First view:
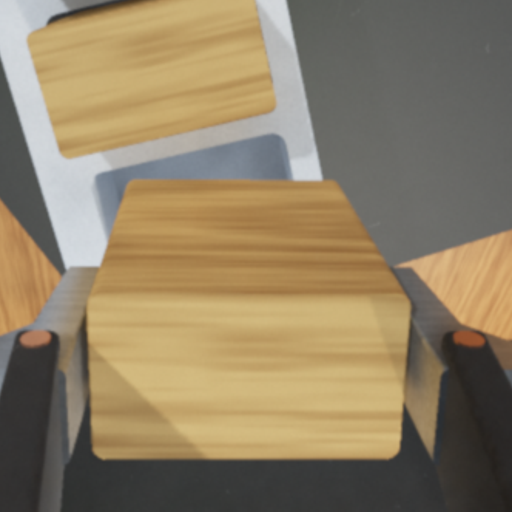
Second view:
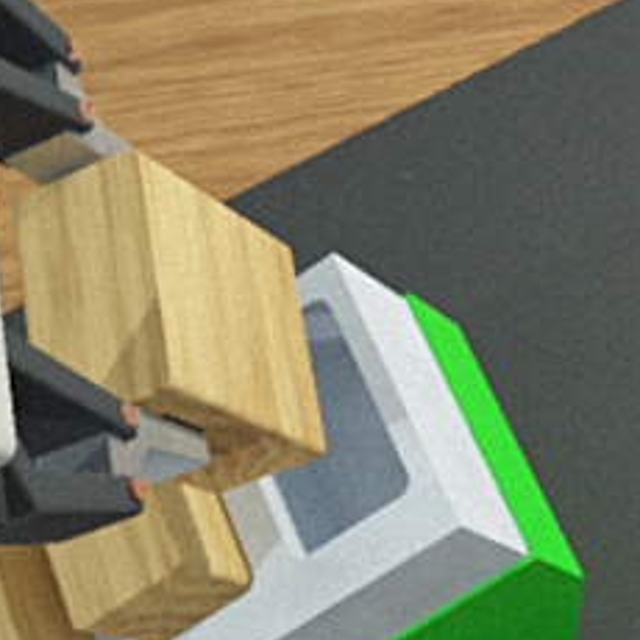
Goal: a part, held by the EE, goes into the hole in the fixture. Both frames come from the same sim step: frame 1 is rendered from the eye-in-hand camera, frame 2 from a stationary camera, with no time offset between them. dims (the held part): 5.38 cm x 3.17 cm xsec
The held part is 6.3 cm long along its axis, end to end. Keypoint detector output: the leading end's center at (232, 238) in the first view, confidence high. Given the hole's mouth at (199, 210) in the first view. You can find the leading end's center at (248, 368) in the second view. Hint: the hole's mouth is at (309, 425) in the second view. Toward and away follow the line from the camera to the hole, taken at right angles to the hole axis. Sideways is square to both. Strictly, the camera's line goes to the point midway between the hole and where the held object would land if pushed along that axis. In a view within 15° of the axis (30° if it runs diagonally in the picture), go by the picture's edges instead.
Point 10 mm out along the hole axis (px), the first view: (198, 222)
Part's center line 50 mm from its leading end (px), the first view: (243, 340)
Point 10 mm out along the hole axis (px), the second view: (289, 416)
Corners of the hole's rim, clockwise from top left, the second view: (211, 367), (324, 292), (415, 488), (294, 564)
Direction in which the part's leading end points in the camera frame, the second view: [0.40, 0.26, 0.88]
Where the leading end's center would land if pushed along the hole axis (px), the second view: (299, 394)
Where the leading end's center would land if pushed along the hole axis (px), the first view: (228, 206)
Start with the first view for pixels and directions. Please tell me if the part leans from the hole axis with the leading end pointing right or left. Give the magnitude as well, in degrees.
0.0°
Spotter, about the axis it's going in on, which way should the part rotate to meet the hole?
Counterclockwise
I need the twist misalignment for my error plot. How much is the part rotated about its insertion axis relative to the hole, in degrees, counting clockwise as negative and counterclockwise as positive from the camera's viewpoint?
-13.5°
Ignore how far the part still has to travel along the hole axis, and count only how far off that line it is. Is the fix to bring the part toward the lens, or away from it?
Away from the lens, 0.7 mm.
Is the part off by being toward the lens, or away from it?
Toward the lens, 0.7 mm.
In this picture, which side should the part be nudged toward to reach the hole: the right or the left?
It should be nudged toward the left.
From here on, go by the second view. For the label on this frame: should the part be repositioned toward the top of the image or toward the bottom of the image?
Bottom
